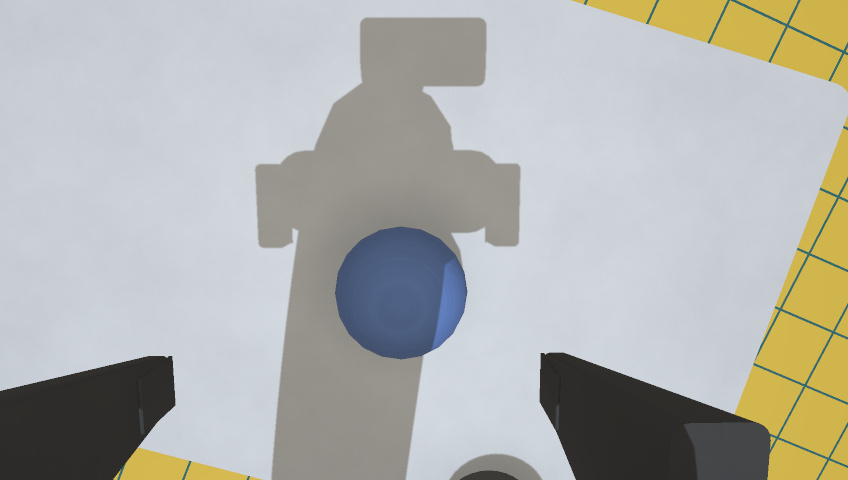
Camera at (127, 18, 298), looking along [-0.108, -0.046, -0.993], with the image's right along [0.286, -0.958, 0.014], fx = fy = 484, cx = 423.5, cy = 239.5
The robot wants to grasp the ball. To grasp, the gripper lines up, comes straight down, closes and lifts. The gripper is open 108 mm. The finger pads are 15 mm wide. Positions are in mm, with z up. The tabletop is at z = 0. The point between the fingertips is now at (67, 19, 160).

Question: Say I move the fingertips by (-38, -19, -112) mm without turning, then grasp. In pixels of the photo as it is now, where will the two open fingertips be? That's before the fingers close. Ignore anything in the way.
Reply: (297, 370) and (499, 368)

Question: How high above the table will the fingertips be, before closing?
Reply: 48 mm

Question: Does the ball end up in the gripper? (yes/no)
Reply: no

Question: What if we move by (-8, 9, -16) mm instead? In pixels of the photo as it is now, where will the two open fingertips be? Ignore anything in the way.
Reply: (167, 374) and (495, 372)

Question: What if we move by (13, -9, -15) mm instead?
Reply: (232, 333) and (565, 330)
